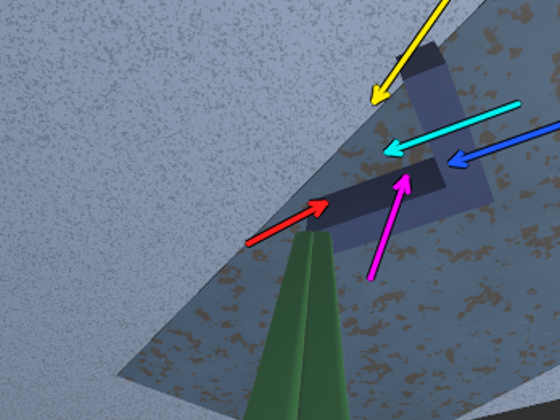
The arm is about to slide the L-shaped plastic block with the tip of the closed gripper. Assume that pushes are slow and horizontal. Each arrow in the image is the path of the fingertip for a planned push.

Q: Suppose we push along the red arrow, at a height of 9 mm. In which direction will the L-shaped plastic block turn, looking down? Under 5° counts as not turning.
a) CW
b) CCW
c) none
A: c
